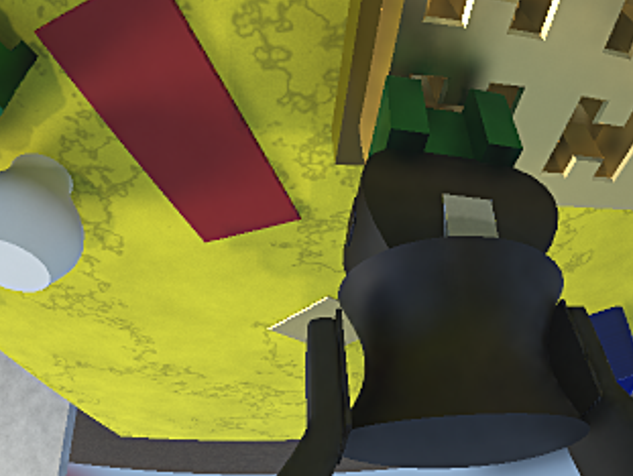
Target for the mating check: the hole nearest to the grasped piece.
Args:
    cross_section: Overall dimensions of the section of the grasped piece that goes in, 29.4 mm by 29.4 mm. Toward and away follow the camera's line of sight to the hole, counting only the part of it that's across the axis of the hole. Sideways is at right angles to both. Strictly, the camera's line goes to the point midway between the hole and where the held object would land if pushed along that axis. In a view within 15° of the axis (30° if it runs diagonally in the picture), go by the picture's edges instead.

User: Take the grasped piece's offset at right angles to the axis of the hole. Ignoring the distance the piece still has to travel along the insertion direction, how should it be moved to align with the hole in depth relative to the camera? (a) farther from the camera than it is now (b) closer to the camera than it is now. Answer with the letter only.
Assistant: a
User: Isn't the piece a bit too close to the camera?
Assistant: Yes
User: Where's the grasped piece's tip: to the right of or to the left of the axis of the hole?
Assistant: Left
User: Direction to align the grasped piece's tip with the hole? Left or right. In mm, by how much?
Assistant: Right, 5.5 mm
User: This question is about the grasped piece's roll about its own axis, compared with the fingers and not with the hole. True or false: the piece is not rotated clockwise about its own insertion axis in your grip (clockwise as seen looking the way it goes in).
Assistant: False
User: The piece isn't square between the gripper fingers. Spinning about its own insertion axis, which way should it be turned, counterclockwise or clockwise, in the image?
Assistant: counterclockwise
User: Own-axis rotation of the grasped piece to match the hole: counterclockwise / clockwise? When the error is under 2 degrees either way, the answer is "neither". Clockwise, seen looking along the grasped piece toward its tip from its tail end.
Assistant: neither
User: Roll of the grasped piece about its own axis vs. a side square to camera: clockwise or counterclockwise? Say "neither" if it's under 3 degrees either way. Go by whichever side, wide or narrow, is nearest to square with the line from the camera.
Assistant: Clockwise
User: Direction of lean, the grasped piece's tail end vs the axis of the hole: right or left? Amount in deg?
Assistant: Left, 6 degrees
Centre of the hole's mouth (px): (453, 127)
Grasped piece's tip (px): (431, 127)
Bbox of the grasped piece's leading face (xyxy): [369, 76, 498, 171]
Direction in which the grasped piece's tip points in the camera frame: [0.11, -0.78, 0.62]
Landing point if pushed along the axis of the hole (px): (428, 118)
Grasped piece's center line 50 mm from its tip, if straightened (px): (480, 301)
